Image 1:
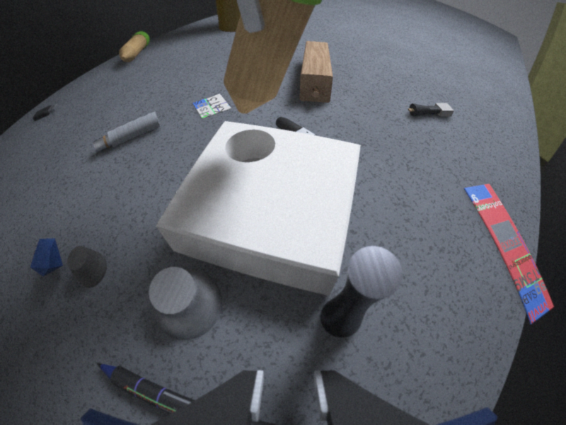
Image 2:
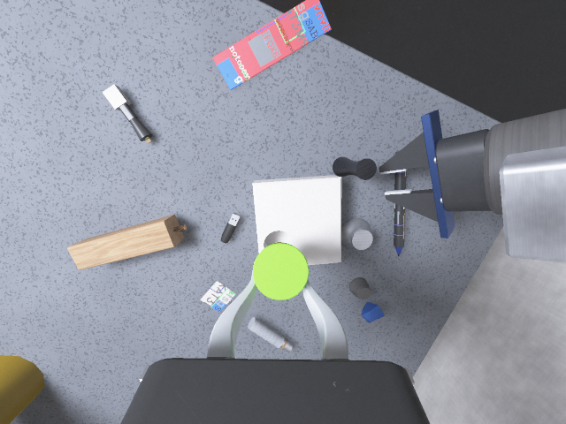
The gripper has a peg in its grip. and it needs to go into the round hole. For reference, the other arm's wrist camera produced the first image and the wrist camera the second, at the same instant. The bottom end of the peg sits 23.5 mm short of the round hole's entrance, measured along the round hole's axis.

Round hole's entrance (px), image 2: (278, 244)
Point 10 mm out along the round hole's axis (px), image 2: (279, 248)
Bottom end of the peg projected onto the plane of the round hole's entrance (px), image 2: (277, 246)
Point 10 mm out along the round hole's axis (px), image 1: (248, 131)
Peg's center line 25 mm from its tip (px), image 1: (255, 71)
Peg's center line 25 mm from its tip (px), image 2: (279, 260)
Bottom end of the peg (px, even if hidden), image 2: (279, 256)

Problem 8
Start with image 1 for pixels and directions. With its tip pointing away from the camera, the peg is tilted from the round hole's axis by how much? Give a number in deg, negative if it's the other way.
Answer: 7

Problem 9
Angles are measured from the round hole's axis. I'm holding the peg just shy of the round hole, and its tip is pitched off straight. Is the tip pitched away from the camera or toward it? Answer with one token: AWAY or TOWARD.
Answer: AWAY
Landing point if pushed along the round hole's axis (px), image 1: (247, 143)

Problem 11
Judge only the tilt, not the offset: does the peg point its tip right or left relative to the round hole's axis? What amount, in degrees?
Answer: 18 deg left

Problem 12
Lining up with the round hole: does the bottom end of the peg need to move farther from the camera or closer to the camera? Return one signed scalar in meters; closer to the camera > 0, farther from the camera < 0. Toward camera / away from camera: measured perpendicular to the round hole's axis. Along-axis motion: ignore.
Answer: 0.0020
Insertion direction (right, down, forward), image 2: [-0.09, -0.23, 0.97]
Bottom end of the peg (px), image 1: (243, 110)
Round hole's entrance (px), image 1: (250, 144)
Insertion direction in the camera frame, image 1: [0.00, 0.59, 0.81]
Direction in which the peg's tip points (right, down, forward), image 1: [-0.33, 0.51, 0.79]

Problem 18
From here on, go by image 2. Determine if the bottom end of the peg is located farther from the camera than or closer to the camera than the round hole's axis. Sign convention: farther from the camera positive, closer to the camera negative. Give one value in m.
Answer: 0.0020

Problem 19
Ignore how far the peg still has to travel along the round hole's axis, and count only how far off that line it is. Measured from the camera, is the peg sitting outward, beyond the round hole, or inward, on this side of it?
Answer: Outward
